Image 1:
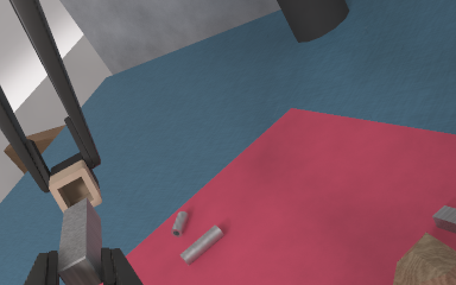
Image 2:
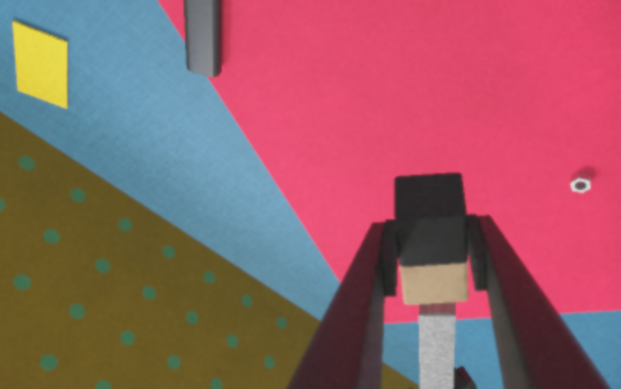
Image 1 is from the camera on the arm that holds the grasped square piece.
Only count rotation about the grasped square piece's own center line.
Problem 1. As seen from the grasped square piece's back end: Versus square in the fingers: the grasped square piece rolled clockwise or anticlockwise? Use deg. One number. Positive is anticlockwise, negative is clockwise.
29

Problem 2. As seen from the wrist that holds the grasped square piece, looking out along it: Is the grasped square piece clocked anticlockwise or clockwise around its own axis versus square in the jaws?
anticlockwise
